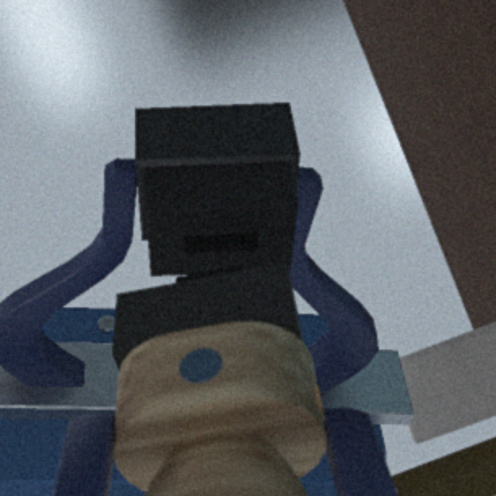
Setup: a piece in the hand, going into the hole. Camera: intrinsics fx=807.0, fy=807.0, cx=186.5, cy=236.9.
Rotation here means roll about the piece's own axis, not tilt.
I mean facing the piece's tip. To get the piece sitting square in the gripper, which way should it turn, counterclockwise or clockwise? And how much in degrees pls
Counterclockwise, 12°
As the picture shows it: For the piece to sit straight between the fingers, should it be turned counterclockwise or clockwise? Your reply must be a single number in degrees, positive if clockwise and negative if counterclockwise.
12
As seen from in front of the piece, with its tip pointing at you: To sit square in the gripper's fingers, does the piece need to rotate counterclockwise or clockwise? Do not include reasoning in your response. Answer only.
Counterclockwise
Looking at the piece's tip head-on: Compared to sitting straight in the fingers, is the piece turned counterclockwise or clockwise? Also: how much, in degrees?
Clockwise, 12°
